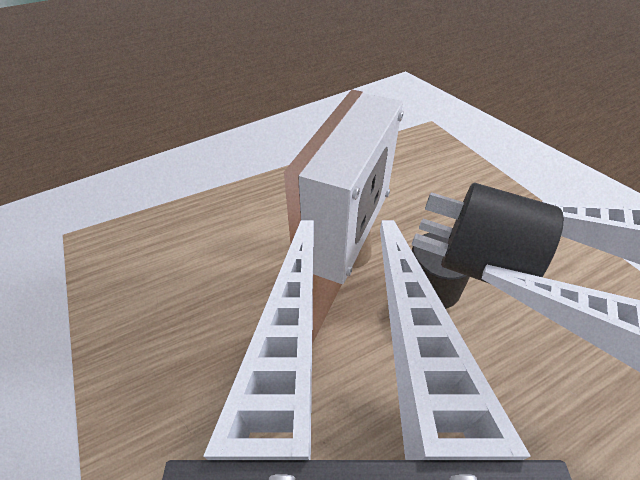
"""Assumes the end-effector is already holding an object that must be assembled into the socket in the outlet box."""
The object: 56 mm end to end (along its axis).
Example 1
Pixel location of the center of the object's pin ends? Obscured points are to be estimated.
(422, 214)
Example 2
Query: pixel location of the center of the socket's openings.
(371, 196)
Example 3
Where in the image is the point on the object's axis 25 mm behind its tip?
(473, 230)
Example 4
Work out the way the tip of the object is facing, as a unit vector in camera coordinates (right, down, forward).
[-0.91, -0.33, 0.26]
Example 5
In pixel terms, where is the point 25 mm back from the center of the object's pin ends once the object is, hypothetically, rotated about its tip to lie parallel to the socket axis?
(473, 228)
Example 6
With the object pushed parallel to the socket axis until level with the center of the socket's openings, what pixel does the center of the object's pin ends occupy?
(371, 199)
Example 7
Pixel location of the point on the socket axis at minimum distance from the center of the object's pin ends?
(423, 210)
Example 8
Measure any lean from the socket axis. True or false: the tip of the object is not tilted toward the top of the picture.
False
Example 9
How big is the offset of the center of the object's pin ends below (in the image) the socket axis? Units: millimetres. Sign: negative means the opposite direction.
2.0
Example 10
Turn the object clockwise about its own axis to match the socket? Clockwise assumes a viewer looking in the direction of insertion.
No
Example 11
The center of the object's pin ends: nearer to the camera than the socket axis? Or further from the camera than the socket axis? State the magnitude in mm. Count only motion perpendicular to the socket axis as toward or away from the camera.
Unclear from this view: probably between 4.0 mm nearer and 8.0 mm further. I'd look again from closer, or from another side.
